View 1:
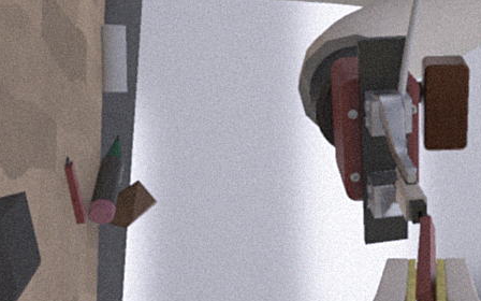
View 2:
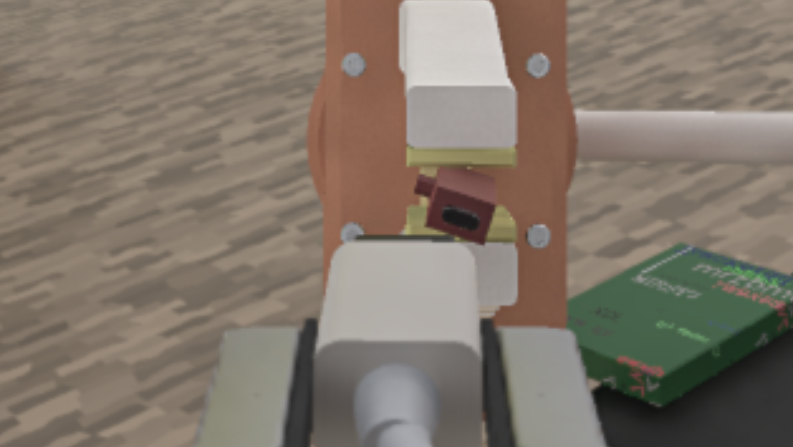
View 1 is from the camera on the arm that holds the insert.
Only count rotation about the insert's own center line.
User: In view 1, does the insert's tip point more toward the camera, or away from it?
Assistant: Away

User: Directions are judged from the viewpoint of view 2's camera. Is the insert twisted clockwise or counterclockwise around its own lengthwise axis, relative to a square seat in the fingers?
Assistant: Clockwise
